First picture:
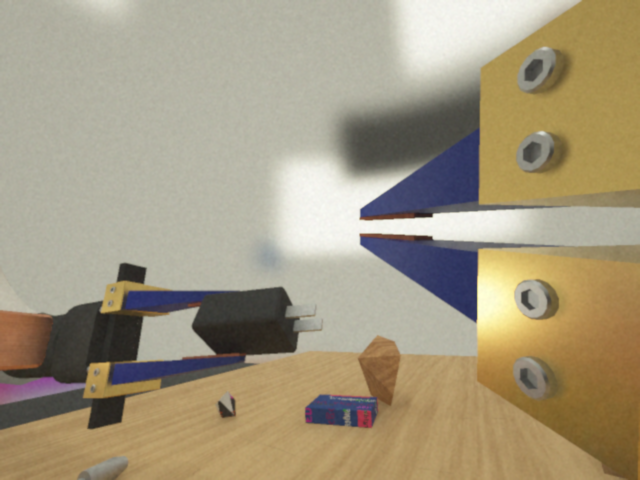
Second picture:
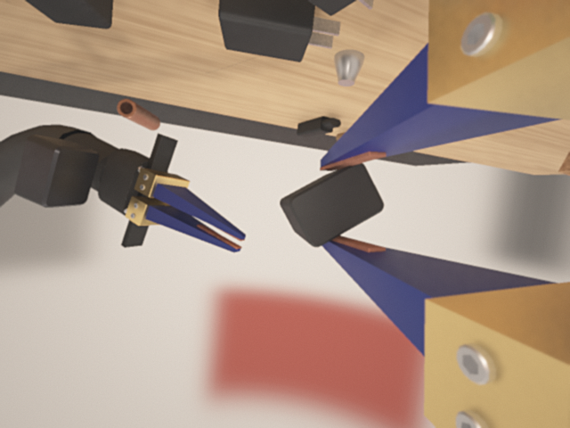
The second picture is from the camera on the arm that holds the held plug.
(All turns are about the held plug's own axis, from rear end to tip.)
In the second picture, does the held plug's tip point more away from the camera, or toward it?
Away

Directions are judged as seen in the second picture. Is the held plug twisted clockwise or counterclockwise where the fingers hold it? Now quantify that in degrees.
28° counterclockwise
